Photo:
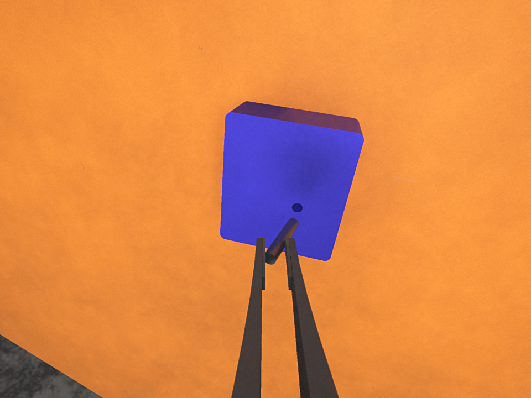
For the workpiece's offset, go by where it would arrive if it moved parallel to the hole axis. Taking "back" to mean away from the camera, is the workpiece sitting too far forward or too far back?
too far forward
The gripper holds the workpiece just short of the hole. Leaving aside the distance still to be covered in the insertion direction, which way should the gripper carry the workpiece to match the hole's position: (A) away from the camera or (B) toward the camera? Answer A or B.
A
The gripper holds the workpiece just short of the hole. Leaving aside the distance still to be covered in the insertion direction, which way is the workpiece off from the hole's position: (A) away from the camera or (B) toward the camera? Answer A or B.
B
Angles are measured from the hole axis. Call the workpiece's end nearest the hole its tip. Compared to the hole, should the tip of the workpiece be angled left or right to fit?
Left.
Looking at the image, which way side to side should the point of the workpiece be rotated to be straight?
Left
